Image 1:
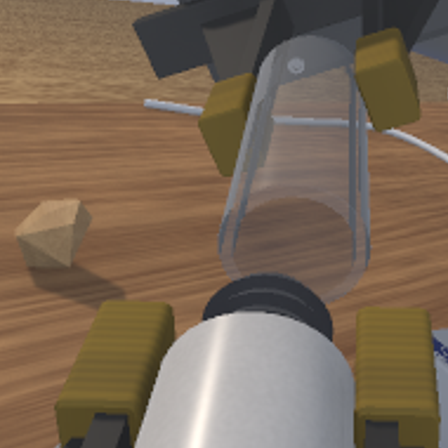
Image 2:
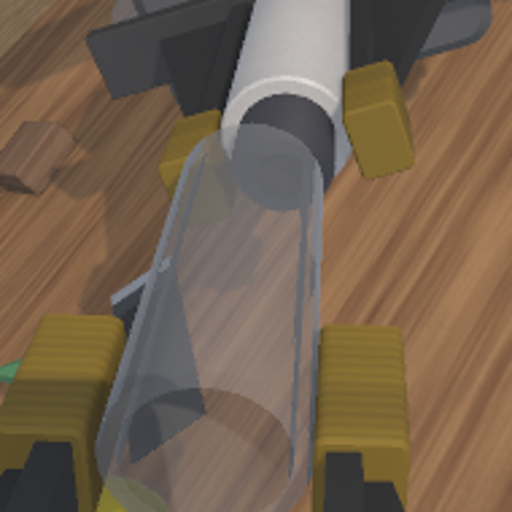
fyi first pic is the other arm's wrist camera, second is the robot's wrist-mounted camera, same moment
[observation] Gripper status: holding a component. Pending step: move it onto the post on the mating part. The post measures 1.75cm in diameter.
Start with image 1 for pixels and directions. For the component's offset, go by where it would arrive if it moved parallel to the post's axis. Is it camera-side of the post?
Yes.
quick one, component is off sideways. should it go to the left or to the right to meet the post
to the left
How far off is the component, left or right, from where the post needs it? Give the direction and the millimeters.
1.9 mm right
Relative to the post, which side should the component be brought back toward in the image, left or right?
Left
